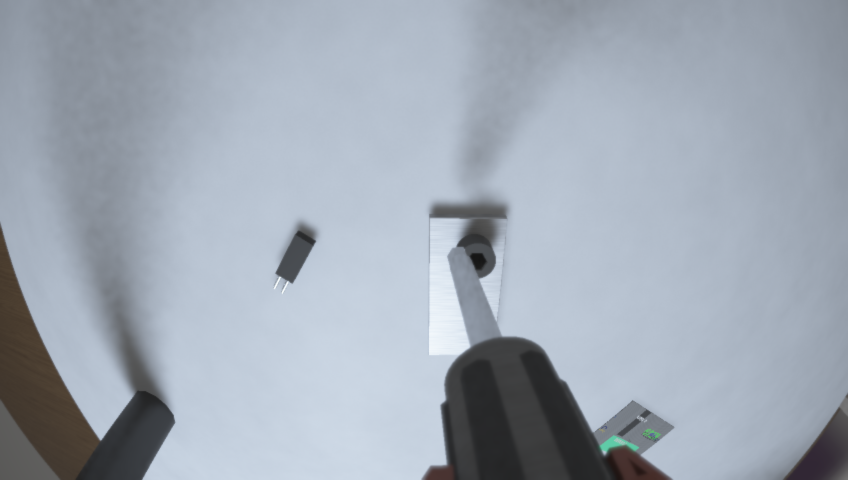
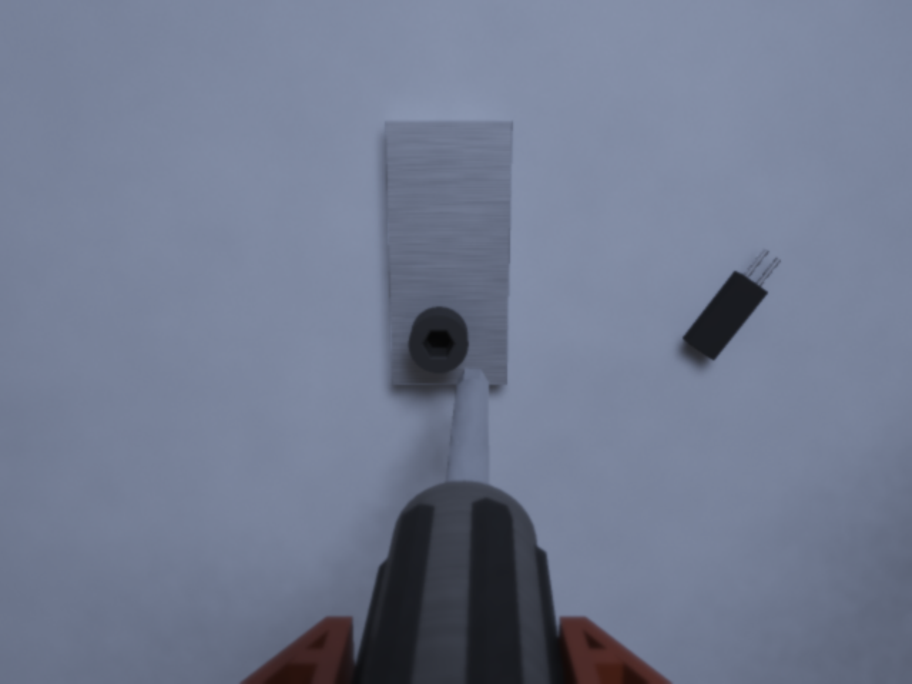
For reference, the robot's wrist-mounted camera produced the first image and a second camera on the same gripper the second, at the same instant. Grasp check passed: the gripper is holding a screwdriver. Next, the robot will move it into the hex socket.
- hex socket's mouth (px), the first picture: (476, 261)
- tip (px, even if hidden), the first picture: (457, 255)
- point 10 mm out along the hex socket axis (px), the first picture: (479, 271)
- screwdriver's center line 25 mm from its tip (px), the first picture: (465, 280)
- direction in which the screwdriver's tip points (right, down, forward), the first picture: [-0.04, -0.33, 0.94]
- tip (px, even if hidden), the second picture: (472, 380)
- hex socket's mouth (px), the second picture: (438, 344)
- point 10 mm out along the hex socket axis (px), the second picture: (437, 354)
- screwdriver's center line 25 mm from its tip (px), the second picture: (470, 416)
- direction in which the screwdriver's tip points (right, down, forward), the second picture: [0.04, -0.31, 0.95]
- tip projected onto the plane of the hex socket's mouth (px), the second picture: (471, 369)
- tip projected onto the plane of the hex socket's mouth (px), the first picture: (455, 245)
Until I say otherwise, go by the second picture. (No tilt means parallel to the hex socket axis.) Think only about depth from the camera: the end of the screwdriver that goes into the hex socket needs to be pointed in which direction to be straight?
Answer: Away from the camera
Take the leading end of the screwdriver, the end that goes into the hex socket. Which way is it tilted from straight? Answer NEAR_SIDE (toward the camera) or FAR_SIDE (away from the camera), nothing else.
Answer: NEAR_SIDE
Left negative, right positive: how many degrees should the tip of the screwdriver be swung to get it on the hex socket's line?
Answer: -2°
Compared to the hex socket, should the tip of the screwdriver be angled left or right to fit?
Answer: Left.
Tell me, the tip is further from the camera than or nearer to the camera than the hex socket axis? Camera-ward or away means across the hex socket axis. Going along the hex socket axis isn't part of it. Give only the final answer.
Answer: further
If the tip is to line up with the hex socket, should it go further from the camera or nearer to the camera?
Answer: nearer
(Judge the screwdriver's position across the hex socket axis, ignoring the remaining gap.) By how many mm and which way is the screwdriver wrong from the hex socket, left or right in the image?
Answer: 10.3 mm right
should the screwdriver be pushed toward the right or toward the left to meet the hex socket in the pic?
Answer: toward the left
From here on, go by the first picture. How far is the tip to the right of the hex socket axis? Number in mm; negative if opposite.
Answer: -7.7
